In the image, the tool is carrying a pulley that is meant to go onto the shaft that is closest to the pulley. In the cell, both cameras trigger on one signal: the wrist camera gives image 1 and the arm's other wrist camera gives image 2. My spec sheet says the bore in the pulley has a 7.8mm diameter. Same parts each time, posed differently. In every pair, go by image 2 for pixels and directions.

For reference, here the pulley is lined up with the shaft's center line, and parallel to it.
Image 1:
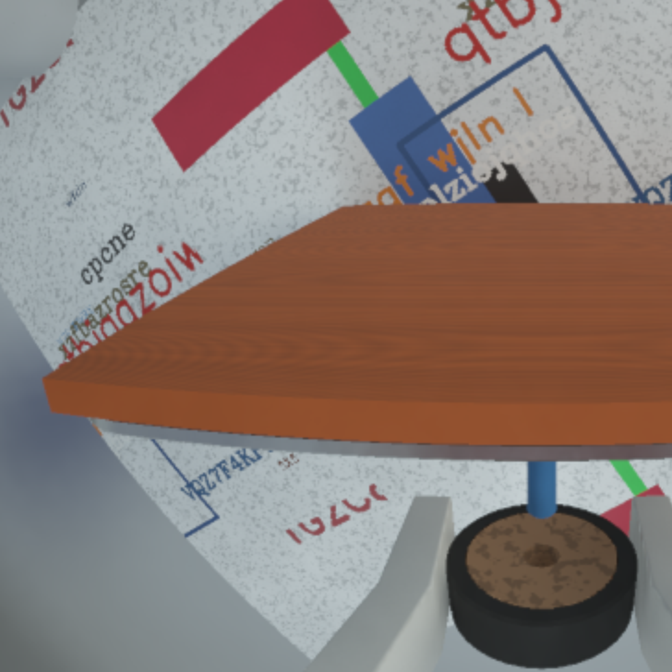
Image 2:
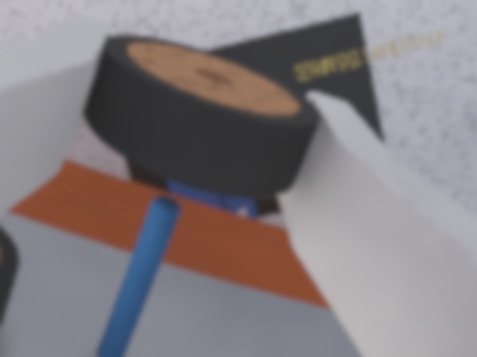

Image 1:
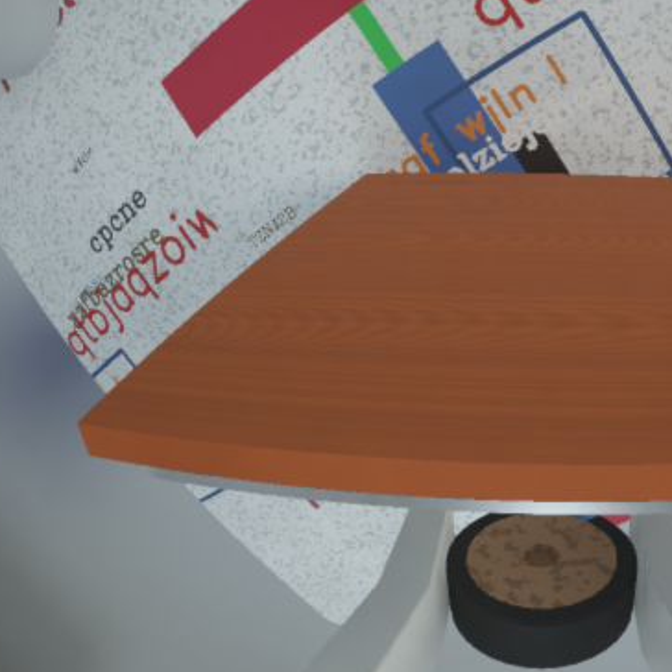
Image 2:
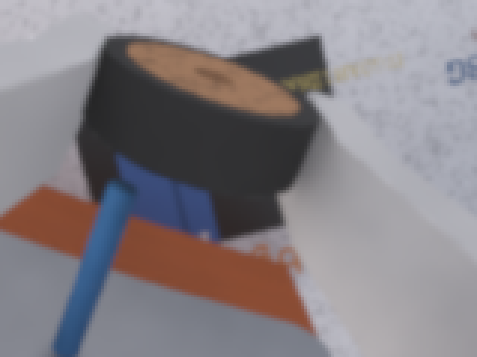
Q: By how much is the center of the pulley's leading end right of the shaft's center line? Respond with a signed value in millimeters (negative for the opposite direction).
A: 8.6

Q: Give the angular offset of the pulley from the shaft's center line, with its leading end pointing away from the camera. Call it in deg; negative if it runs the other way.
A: 6

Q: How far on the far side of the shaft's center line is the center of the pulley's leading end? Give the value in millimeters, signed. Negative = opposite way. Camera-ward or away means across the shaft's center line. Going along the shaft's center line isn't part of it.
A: -0.8
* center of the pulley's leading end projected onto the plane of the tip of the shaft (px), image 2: (168, 201)

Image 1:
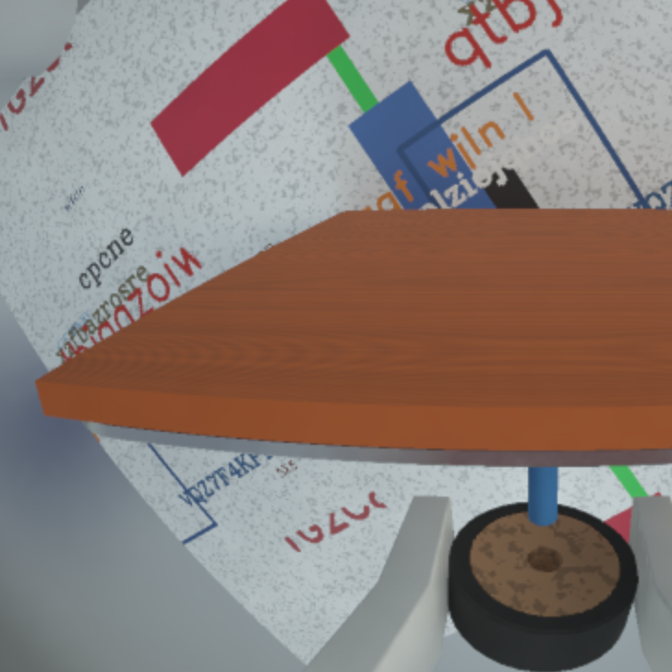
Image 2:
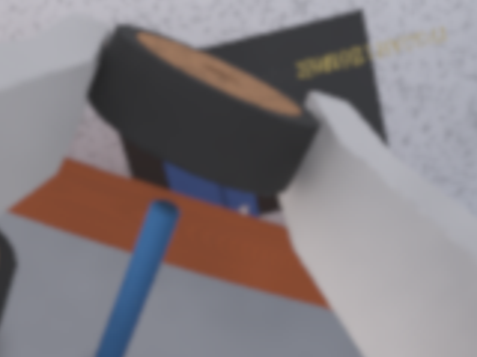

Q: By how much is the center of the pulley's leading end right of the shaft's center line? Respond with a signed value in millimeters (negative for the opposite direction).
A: -0.8

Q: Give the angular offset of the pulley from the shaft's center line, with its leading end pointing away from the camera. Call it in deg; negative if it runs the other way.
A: -5

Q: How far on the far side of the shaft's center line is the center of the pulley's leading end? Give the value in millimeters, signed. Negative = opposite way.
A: 2.2
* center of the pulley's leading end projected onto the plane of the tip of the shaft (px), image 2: (164, 198)

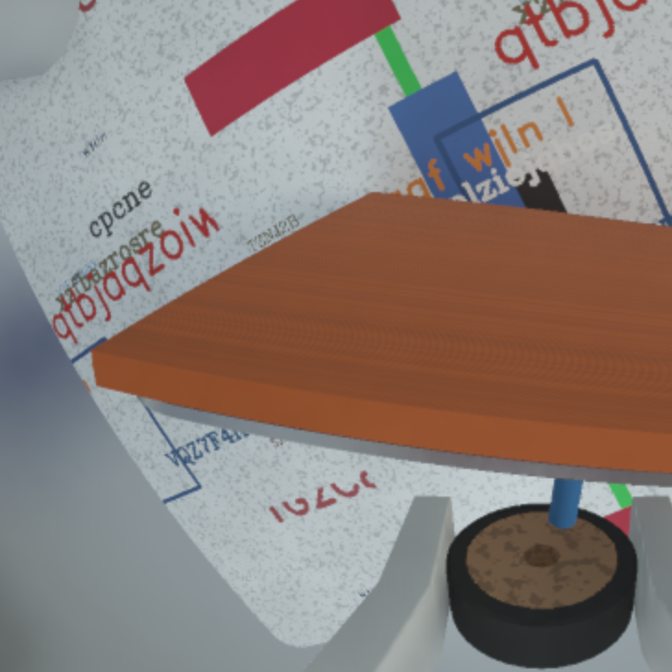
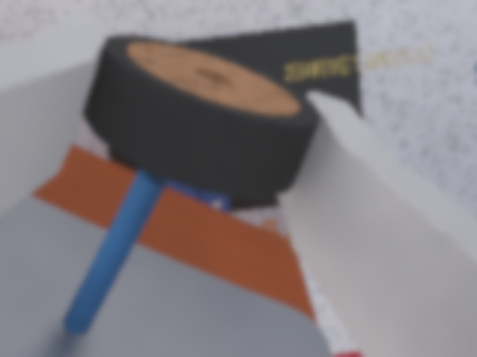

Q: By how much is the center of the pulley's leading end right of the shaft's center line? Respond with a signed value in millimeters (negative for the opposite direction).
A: 3.2

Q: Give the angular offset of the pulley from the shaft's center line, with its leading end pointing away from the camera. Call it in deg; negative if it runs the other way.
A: 1

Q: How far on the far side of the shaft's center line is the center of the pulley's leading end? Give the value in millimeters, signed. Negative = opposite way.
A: -1.0
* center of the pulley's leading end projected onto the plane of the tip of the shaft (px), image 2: (168, 184)

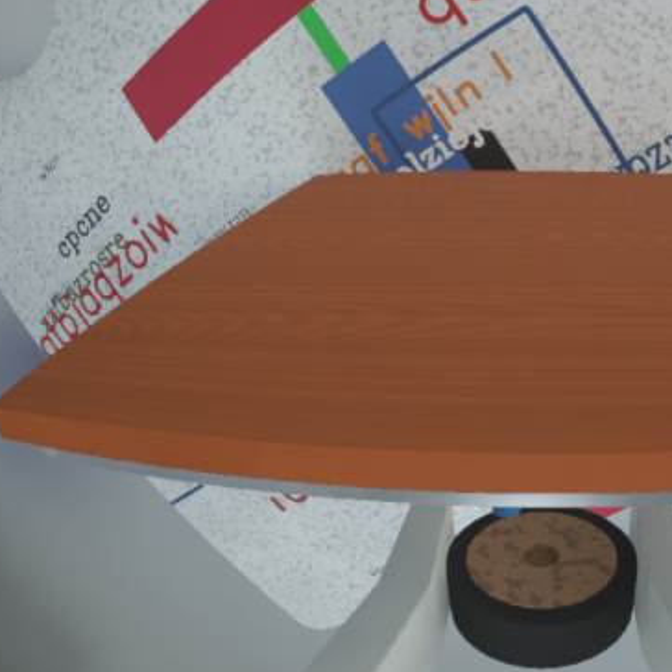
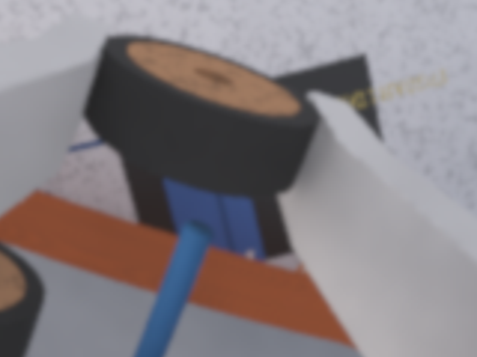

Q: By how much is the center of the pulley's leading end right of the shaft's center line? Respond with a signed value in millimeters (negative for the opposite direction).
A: -7.2

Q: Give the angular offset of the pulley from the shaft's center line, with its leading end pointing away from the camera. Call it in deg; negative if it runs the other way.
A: 5
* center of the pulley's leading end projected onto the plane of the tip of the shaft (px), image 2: (164, 212)
